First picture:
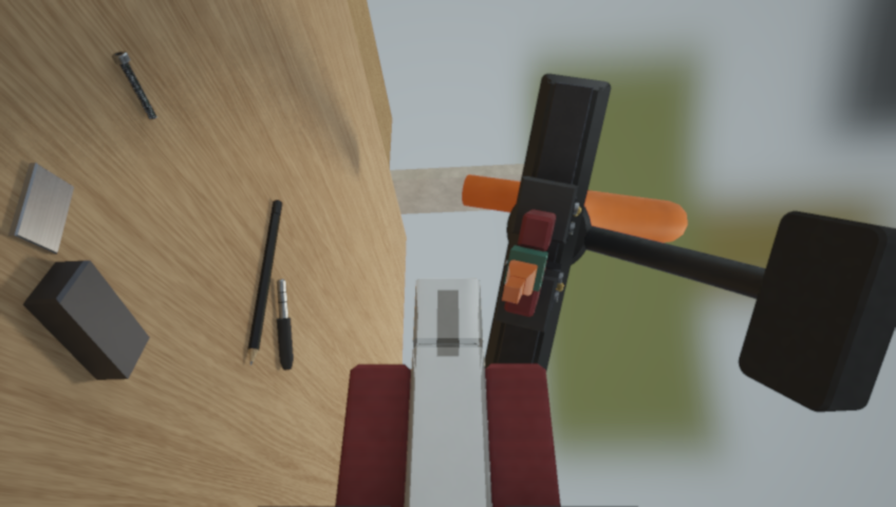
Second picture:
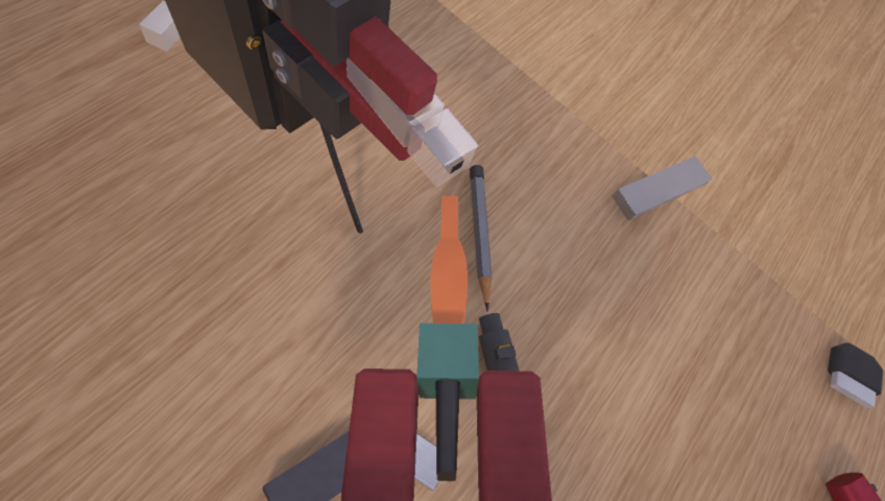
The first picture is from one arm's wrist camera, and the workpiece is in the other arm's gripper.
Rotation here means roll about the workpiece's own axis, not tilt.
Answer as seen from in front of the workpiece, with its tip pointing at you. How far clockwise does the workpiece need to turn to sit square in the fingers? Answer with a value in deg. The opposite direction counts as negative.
0
